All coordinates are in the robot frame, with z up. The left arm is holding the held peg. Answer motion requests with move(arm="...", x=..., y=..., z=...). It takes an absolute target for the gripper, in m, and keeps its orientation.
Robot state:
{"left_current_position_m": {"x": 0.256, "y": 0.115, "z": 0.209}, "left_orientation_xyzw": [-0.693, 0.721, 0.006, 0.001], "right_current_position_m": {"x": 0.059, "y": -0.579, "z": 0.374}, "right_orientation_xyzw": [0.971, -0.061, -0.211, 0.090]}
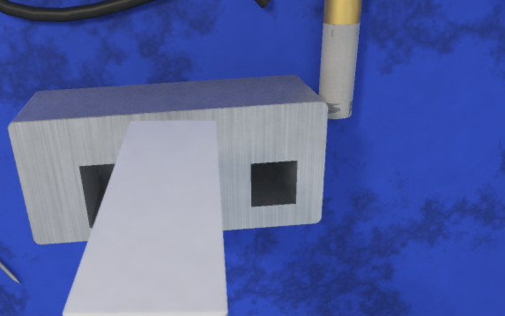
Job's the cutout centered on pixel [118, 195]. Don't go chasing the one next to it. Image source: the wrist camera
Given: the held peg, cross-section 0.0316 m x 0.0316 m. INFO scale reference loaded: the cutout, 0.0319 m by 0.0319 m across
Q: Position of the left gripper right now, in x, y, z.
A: {"x": 0.256, "y": 0.115, "z": 0.209}
